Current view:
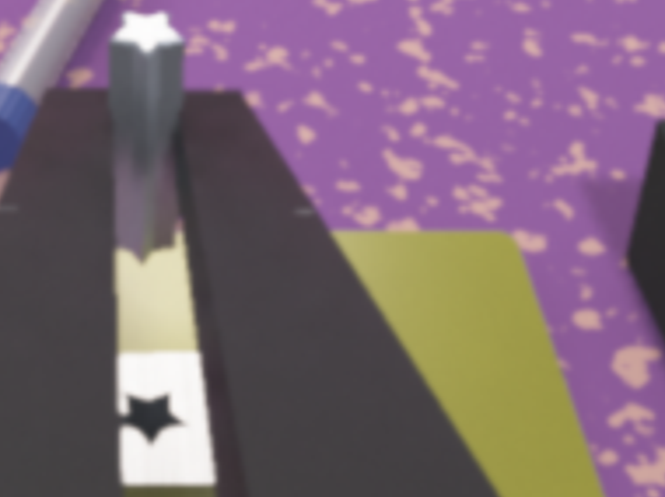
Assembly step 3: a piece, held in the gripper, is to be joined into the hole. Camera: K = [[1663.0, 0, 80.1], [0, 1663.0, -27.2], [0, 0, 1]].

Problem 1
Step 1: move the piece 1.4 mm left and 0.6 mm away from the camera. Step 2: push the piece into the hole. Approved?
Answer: Not yet. That move goes the wrong way. Swing the piece's back end 2.7° away from the camera, pivoting on its tip. Move the piece 1.4 mm right and 0.6 mm away from the camera. Then push it straight in.
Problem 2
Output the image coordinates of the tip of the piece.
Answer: (141, 243)
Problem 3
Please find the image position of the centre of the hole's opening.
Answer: (149, 415)
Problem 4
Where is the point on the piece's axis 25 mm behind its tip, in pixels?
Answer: (145, 58)
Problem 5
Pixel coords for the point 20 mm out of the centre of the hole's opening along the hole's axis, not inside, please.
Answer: (153, 287)
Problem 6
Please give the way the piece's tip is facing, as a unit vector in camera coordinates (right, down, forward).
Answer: [0.00, 0.82, 0.57]
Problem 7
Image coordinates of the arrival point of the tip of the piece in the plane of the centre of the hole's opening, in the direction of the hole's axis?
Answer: (137, 419)
